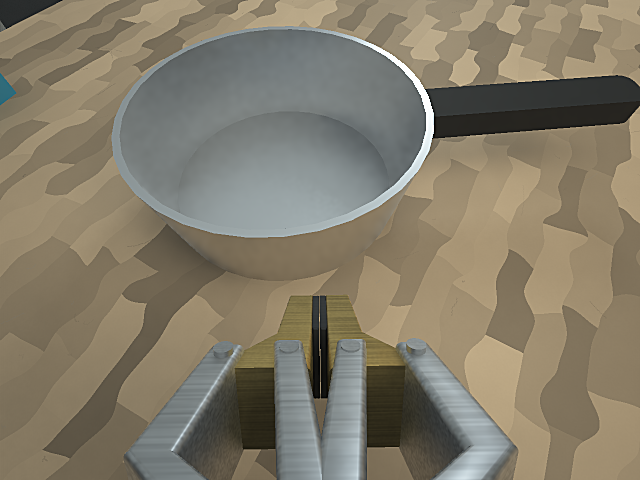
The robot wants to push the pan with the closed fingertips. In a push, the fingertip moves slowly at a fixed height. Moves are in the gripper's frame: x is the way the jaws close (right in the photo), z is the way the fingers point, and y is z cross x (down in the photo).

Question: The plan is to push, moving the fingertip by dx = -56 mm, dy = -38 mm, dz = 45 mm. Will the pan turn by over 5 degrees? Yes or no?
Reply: Yes
